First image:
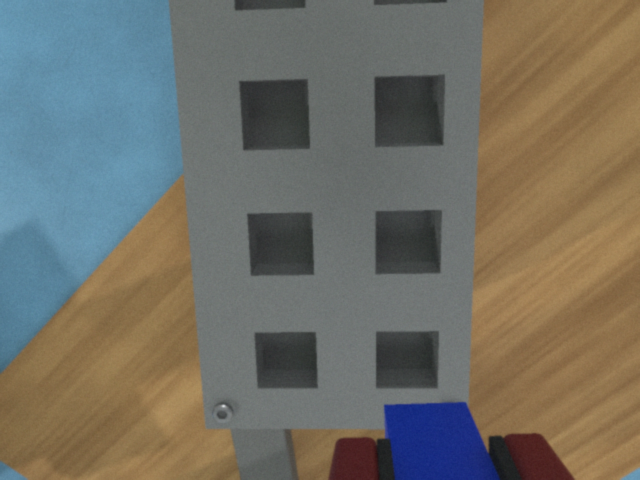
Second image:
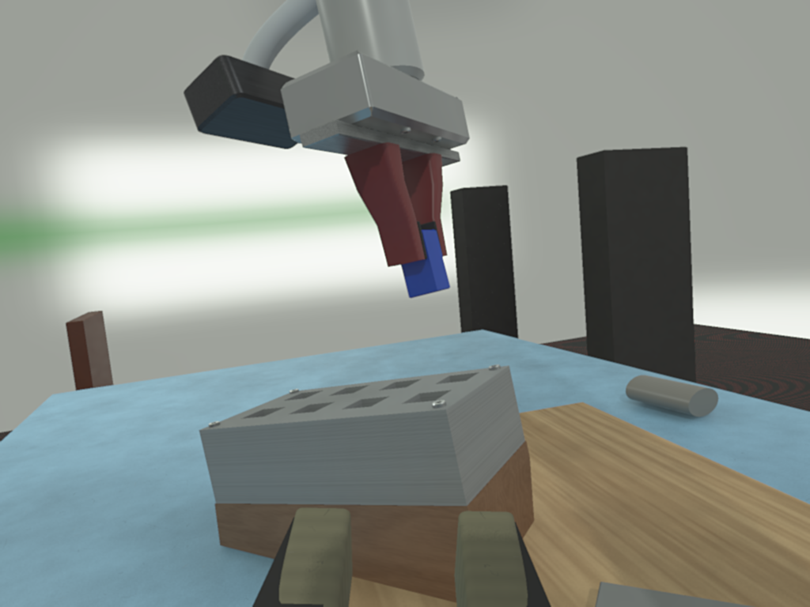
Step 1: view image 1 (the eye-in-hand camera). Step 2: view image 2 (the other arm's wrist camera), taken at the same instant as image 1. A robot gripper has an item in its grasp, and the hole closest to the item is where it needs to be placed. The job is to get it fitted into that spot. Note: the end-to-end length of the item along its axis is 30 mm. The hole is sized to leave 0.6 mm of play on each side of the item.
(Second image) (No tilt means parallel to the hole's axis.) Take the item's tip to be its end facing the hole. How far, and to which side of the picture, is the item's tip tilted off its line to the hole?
2° to the right
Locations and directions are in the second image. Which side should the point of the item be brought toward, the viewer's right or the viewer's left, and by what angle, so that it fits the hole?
The viewer's left, 2°
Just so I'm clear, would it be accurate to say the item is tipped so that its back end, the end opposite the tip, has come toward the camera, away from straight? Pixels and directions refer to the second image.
No
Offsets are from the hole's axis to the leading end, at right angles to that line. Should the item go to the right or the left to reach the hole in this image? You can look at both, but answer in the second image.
The right
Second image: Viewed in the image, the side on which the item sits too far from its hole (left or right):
Left
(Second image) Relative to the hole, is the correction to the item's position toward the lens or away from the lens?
Toward the lens
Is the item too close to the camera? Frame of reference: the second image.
No.
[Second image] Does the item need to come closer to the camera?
Yes.
